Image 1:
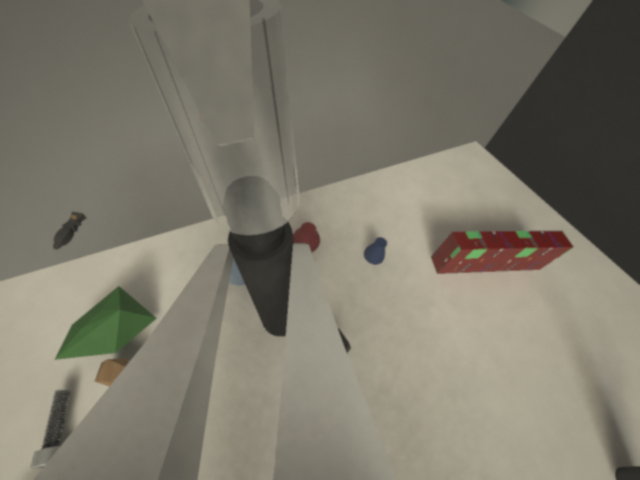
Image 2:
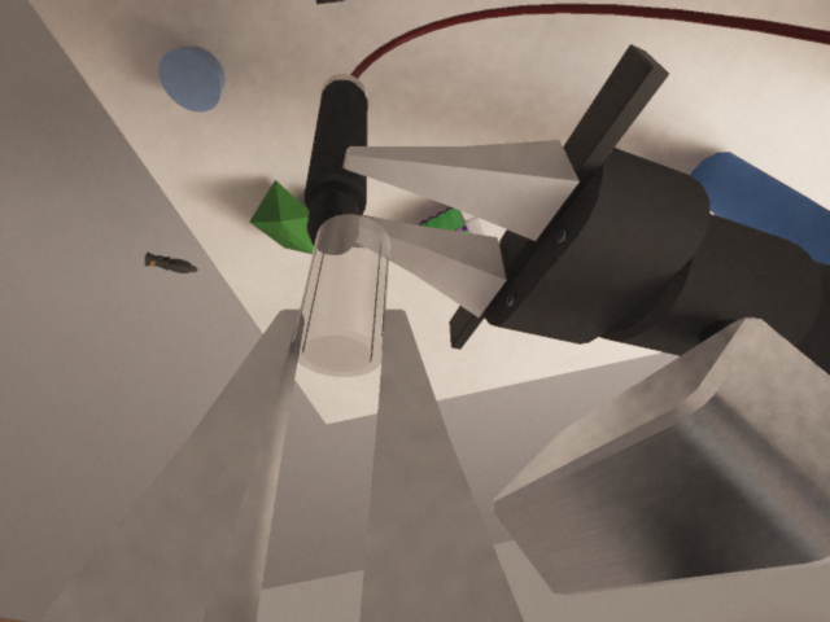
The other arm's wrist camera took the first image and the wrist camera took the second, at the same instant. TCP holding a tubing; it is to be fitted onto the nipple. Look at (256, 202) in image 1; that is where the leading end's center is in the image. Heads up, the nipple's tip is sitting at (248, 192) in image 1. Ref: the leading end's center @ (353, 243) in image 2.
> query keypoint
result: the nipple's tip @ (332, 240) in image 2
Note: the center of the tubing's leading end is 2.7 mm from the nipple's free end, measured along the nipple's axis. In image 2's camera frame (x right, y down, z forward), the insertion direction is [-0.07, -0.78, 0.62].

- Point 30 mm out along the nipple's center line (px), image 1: (217, 76)
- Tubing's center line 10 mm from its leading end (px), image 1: (247, 169)
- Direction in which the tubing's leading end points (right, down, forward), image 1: [0.02, 0.63, 0.78]
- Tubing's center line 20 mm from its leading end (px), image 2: (346, 294)
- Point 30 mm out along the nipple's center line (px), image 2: (325, 319)
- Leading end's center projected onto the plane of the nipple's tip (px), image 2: (354, 236)
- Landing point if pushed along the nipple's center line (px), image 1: (257, 209)
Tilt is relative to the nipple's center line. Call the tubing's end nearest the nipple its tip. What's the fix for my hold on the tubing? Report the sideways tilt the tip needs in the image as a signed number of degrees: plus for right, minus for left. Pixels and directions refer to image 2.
-4°
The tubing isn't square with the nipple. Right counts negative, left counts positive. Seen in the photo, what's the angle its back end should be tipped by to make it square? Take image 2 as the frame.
-4°
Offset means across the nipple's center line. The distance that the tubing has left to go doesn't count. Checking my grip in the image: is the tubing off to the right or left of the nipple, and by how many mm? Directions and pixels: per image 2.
Right, 6.4 mm
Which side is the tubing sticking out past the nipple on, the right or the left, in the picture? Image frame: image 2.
right
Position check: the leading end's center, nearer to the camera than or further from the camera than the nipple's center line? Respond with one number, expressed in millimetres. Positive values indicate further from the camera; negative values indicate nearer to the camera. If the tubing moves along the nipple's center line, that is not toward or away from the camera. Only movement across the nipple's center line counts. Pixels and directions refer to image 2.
-2.3
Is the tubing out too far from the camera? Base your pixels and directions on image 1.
No
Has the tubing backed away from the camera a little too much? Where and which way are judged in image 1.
No
